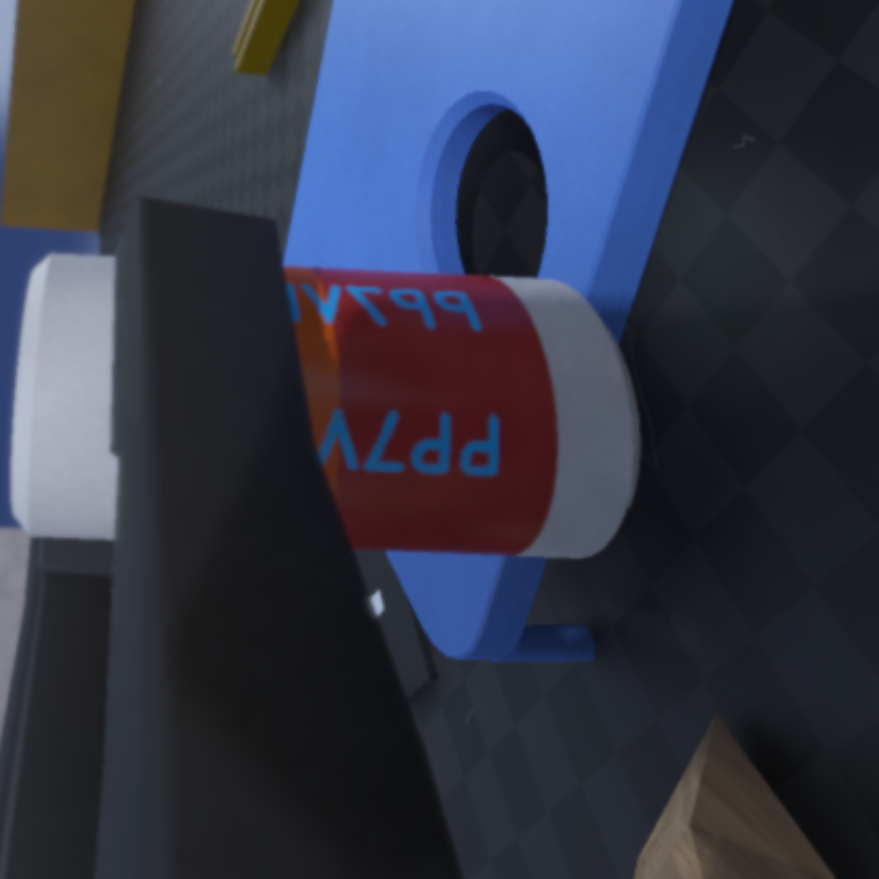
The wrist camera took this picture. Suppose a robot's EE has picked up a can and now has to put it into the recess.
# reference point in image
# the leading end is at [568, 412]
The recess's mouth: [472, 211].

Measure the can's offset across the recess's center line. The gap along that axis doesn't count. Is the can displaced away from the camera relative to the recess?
No
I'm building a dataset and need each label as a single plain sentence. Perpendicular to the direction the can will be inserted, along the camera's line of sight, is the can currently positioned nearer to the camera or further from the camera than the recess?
It is positioned nearer to the camera.
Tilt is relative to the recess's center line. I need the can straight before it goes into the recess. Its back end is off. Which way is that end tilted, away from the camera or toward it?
Away from the camera.
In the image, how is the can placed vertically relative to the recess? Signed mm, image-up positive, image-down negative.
-27.1 mm
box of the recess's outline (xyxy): [420, 103, 539, 322]
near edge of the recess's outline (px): [539, 203]
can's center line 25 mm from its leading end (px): [370, 403]
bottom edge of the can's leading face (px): [573, 534]
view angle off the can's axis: 61.5°
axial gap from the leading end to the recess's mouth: 3.4 mm
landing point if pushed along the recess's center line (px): [593, 413]
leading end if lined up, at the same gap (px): [452, 210]
